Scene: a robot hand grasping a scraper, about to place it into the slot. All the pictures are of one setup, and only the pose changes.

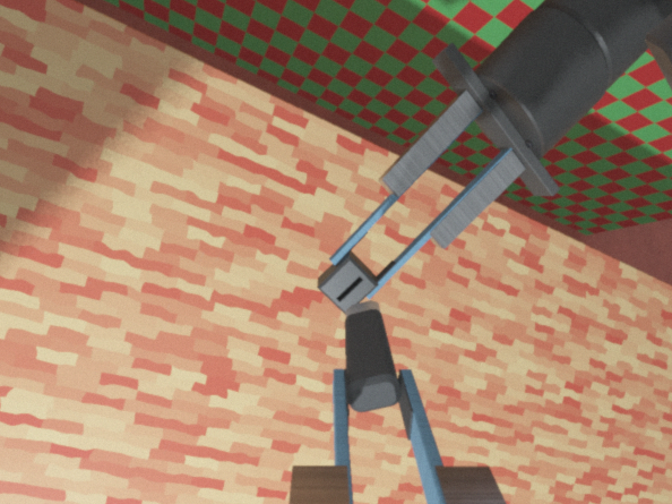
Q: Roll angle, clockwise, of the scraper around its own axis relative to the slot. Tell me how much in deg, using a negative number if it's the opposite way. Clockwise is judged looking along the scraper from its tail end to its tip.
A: 30
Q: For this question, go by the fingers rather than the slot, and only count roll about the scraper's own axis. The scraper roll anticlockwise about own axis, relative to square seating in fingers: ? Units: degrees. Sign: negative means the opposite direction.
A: 16
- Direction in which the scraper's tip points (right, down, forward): [0.01, -0.41, 0.91]

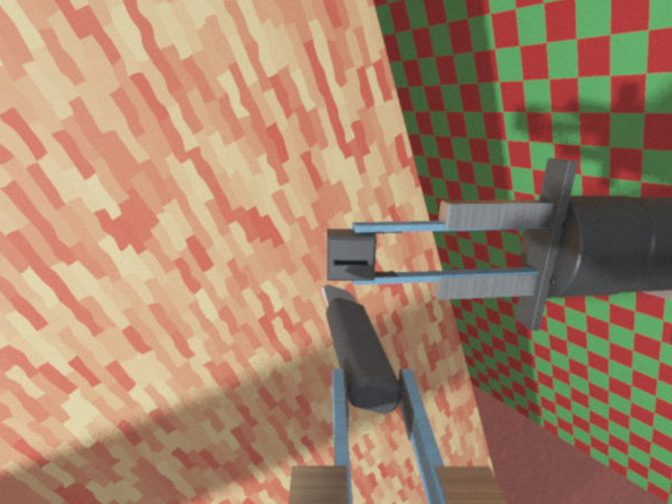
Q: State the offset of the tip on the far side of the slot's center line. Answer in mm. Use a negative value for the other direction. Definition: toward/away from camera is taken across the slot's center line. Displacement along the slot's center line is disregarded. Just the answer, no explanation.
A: 7.4
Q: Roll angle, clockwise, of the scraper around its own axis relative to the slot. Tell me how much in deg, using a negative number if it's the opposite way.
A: 19
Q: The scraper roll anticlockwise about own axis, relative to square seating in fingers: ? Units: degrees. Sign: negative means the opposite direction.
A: -19
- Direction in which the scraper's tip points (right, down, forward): [-0.12, -0.49, 0.86]
